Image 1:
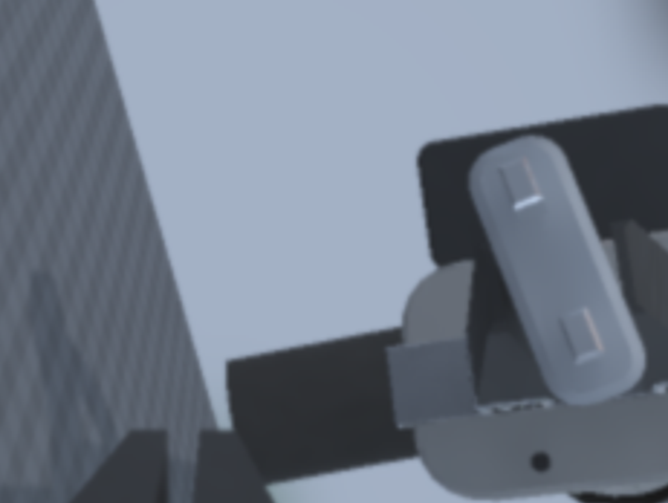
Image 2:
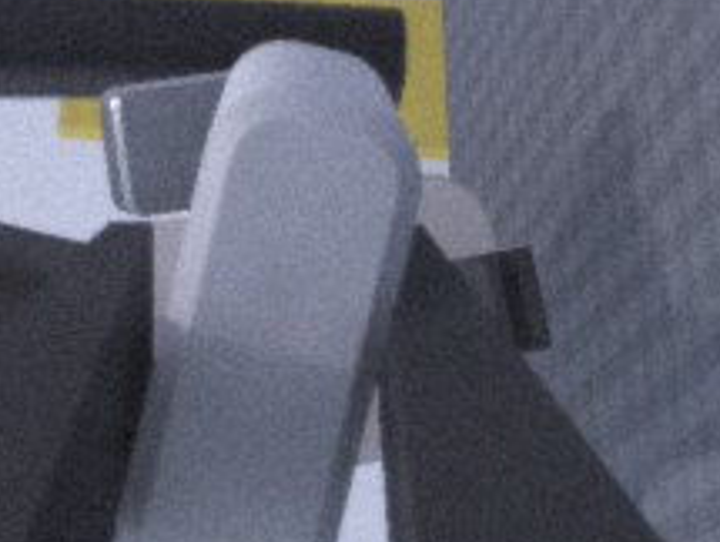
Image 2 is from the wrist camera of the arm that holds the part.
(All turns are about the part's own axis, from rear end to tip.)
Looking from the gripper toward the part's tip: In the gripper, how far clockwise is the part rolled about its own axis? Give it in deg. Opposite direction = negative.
13
